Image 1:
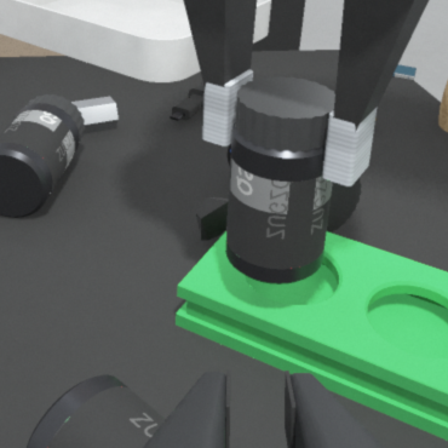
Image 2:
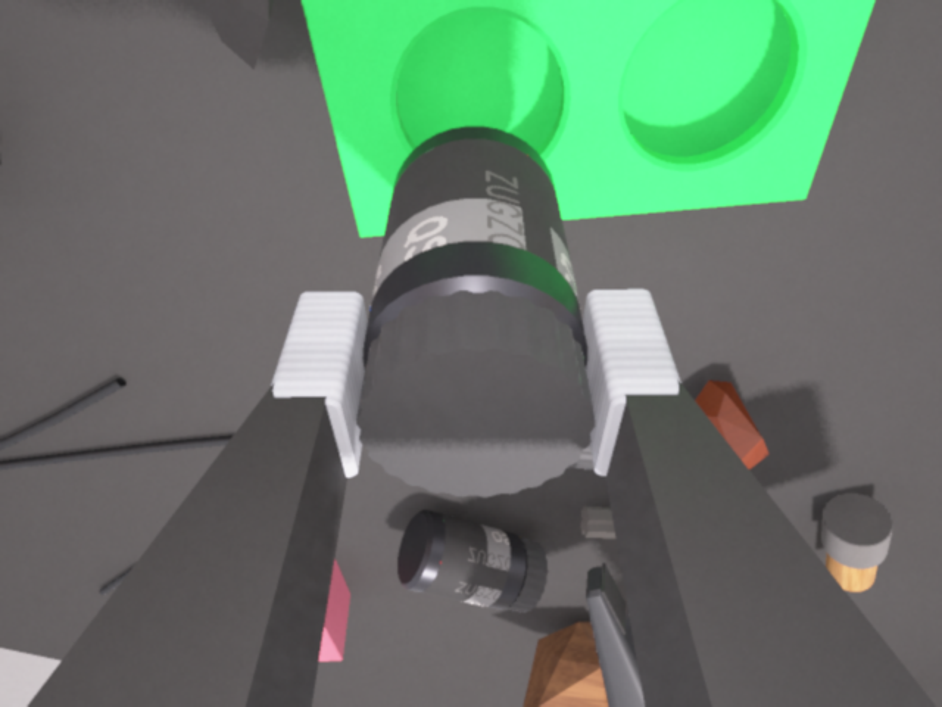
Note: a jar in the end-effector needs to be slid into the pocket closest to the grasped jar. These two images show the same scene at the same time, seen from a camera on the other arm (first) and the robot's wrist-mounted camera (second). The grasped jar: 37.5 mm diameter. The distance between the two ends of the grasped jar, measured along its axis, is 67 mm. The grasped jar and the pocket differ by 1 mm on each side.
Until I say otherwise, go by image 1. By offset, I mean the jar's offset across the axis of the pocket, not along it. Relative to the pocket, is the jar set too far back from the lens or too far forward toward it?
Too far forward toward the lens, 13.4 mm.

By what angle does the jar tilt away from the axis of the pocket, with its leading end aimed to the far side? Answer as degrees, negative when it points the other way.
0

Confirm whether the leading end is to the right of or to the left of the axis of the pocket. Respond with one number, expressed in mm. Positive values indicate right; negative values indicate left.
-7.7

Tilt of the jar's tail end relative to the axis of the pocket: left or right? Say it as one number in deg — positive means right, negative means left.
-2
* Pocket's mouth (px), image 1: (291,269)
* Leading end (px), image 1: (273,255)
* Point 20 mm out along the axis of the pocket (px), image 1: (297,229)
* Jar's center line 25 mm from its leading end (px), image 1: (278,200)
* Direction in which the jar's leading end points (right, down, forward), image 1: [-0.05, 0.92, 0.39]
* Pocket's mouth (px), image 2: (480,107)
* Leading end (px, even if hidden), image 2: (474,201)
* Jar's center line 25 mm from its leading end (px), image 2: (474,266)
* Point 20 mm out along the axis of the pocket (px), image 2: (484,145)
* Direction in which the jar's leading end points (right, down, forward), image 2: [0.00, -0.70, 0.71]
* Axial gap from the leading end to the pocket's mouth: 15.7 mm
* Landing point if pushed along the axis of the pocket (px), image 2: (472,169)
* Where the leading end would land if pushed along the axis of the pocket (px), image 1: (269,288)
